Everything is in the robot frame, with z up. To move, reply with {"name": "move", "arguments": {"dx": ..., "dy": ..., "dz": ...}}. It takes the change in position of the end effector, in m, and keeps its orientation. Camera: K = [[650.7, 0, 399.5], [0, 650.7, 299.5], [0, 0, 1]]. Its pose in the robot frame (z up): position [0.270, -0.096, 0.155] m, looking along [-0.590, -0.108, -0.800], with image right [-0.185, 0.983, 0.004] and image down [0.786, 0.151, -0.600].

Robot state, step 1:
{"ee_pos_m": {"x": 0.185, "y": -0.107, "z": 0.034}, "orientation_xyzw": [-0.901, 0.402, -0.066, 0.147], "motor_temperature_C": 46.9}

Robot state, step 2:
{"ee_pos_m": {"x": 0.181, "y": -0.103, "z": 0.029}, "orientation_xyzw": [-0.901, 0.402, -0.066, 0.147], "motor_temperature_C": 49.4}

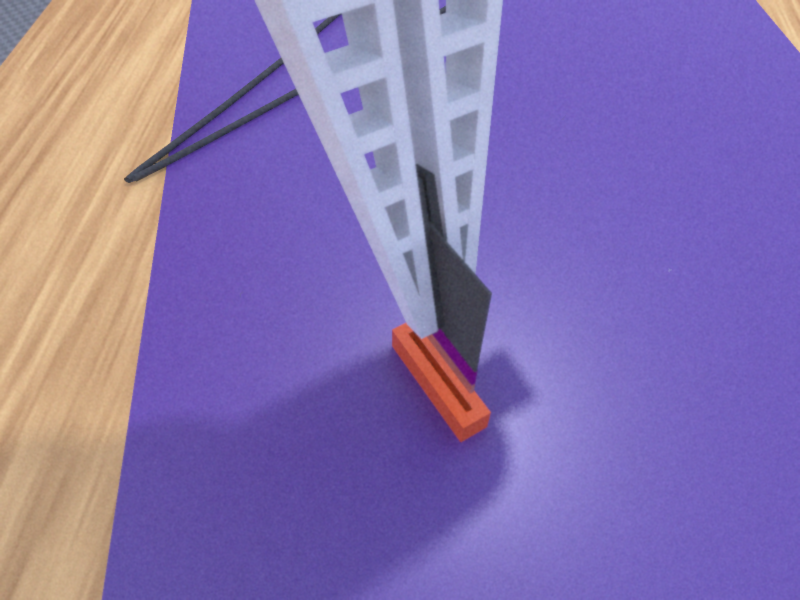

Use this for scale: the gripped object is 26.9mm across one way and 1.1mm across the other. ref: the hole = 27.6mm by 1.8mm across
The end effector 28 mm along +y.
{"name": "move", "arguments": {"dx": 0.000, "dy": 0.028, "dz": 0.000}}
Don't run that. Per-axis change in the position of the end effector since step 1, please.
{"x": -0.004, "y": 0.004, "z": -0.005}
